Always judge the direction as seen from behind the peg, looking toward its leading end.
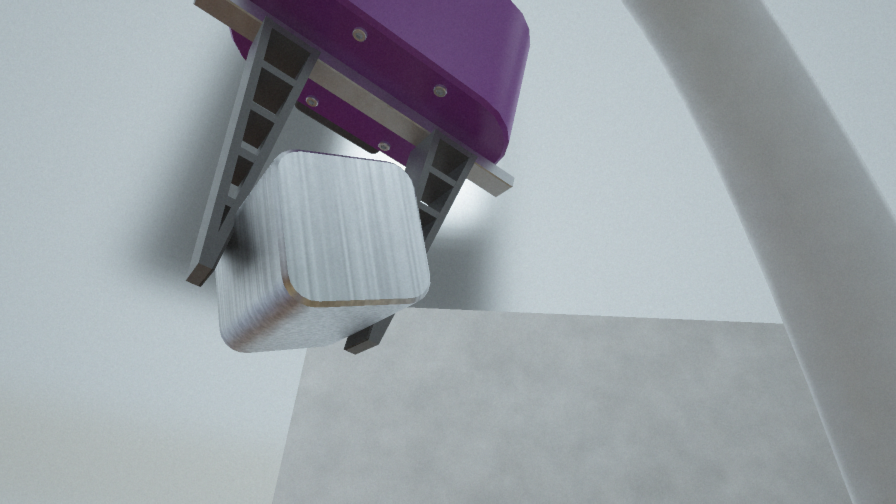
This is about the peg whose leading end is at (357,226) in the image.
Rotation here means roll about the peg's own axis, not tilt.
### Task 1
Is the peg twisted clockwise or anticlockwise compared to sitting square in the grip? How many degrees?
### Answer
clockwise, 27°
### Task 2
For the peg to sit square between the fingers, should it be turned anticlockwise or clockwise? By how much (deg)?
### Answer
anticlockwise, 27°
